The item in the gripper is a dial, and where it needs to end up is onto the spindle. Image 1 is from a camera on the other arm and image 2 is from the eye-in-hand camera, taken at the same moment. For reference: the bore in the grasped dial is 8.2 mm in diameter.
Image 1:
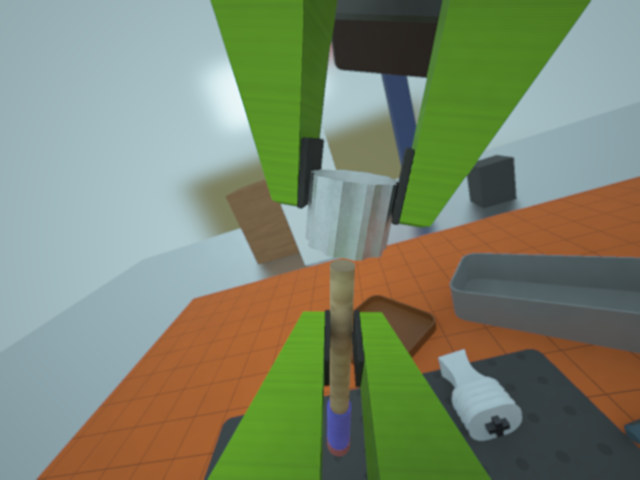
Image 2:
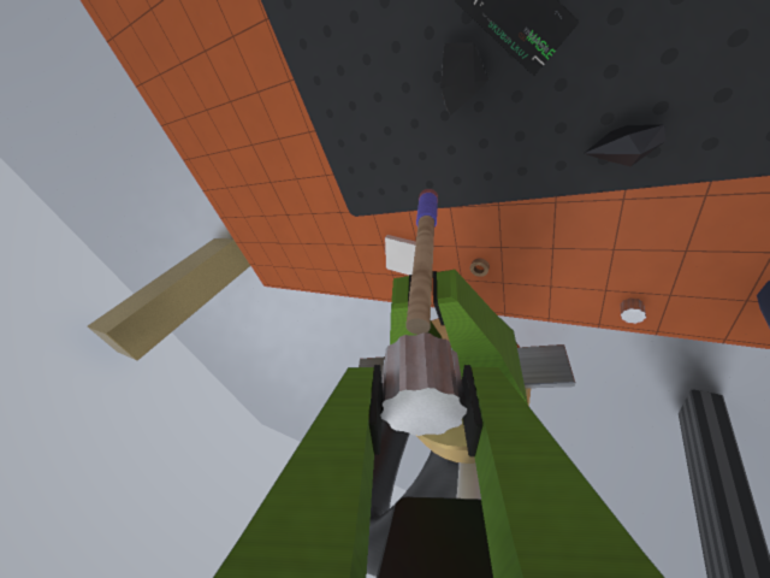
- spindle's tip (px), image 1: (342, 265)
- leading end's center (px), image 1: (345, 242)
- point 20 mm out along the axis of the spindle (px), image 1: (343, 203)
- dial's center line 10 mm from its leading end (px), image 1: (350, 208)
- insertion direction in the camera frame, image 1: [0.02, 0.91, 0.41]
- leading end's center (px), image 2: (420, 358)
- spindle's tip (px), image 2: (417, 326)
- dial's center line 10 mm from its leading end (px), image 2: (421, 386)
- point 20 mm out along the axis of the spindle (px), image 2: (413, 380)
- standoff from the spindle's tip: 10 mm
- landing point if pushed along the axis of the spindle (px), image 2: (421, 334)
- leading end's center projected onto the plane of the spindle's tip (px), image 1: (344, 272)
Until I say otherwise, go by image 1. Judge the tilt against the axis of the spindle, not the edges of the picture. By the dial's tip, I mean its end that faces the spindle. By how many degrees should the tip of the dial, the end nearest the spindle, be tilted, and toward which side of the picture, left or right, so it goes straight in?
6° to the right
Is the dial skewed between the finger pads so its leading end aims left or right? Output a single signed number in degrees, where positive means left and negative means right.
0
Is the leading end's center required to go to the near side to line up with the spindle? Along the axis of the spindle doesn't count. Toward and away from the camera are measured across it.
no
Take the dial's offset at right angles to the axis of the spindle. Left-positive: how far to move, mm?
1 mm
